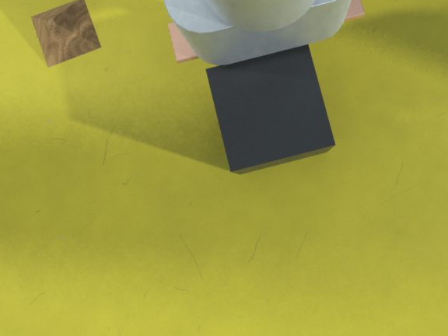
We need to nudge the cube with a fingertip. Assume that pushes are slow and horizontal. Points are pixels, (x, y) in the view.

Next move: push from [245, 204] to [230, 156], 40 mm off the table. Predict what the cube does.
It slides, and turns clockwise by about 10° (seen from above).
